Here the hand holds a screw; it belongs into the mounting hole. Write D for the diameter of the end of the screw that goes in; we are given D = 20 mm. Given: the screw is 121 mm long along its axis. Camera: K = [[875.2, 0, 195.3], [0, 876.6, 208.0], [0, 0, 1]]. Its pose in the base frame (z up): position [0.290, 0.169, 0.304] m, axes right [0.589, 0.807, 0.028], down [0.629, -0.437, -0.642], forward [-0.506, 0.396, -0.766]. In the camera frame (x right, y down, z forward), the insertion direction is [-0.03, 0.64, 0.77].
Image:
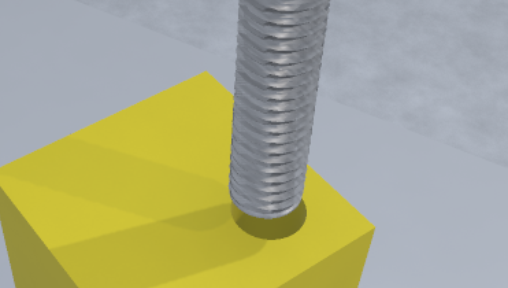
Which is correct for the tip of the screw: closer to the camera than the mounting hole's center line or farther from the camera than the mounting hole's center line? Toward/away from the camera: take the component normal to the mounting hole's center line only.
closer
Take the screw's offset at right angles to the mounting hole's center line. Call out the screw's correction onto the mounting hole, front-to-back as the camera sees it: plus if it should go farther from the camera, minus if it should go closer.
+4 mm
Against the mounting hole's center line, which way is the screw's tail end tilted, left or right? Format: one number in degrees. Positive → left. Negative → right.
1
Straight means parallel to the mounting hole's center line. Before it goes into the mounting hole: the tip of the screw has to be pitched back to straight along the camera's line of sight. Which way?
Away from the lens
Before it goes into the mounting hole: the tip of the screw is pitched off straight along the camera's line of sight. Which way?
Toward the lens
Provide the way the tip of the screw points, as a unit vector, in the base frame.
[0.04, 0.00, -1.00]
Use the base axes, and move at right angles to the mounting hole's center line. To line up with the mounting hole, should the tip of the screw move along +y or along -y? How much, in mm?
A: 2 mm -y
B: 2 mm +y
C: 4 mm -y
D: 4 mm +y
D
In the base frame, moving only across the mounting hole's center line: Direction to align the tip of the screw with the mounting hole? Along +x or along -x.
-x
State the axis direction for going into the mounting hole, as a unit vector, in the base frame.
[0.00, 0.00, -1.00]
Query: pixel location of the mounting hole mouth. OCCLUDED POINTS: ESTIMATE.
(268, 209)
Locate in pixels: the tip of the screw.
(265, 192)
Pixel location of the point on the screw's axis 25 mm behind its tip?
(272, 122)
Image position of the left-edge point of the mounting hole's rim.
(230, 204)
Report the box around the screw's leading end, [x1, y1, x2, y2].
[231, 168, 299, 218]
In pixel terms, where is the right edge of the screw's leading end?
(299, 196)
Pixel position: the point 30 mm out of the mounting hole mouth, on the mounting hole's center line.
(279, 132)
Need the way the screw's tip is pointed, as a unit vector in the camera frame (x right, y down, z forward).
[-0.01, 0.67, 0.74]
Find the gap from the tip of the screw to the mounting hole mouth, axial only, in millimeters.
12
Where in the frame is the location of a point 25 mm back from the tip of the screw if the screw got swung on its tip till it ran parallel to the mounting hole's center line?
(274, 124)
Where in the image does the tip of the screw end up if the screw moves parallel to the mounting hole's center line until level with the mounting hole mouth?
(261, 221)
